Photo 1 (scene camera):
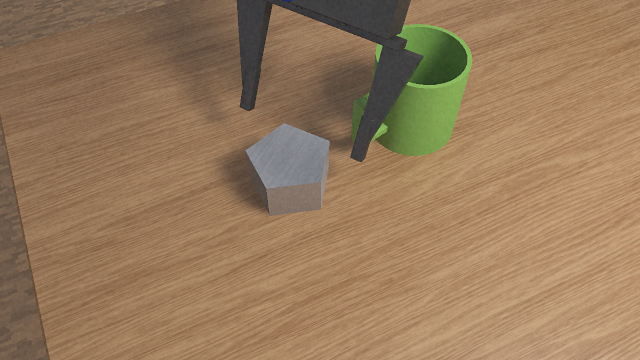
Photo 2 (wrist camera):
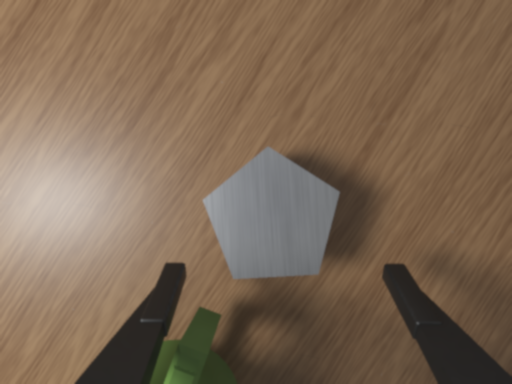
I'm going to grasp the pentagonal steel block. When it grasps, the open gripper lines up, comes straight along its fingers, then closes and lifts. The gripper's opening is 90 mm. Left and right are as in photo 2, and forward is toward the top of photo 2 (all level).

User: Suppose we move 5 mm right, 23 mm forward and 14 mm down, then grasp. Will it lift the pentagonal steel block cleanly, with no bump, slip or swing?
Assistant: Yes

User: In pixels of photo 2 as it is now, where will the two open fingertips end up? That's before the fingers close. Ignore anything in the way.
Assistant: [203, 217] and [382, 218]

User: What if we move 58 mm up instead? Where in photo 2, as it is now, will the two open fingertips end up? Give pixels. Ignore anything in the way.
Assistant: [139, 315] and [458, 318]

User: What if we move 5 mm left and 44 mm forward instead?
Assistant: [175, 174] and [370, 174]

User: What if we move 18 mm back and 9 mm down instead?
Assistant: [190, 303] and [376, 304]
